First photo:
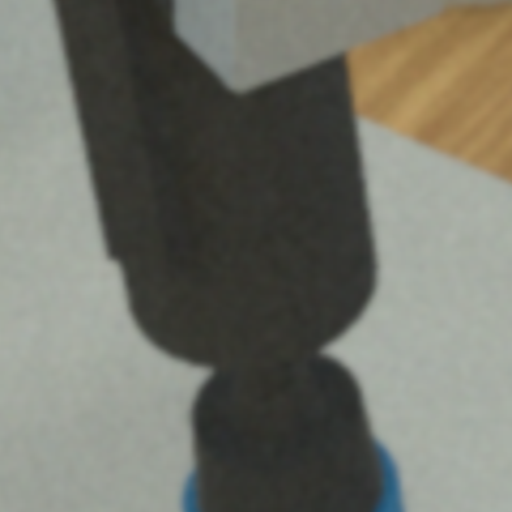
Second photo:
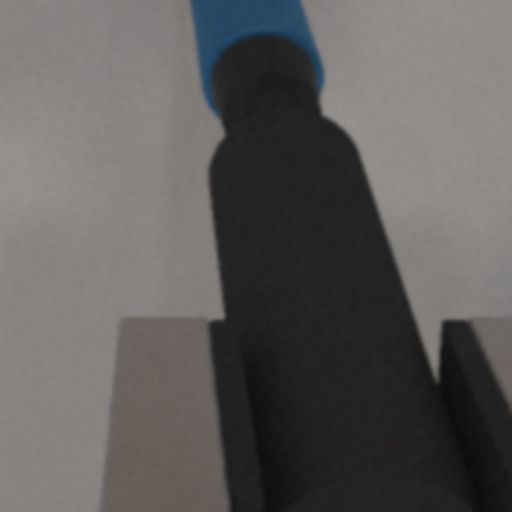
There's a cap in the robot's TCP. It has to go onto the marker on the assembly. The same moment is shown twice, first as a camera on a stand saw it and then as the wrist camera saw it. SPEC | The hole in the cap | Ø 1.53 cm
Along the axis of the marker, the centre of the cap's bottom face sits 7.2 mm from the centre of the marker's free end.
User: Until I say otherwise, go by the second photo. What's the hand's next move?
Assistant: It's lined up and straight, so push it straight on.
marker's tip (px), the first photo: (267, 352)
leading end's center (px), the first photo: (253, 283)
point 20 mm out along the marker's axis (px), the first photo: (234, 152)
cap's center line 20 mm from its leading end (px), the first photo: (216, 77)
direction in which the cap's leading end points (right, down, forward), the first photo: [0.11, 0.72, 0.69]
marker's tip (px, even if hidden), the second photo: (277, 140)
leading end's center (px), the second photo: (284, 174)
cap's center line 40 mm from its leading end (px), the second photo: (342, 432)
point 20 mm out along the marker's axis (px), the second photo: (300, 238)
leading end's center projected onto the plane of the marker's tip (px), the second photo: (277, 141)
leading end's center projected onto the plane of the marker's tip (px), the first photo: (264, 353)
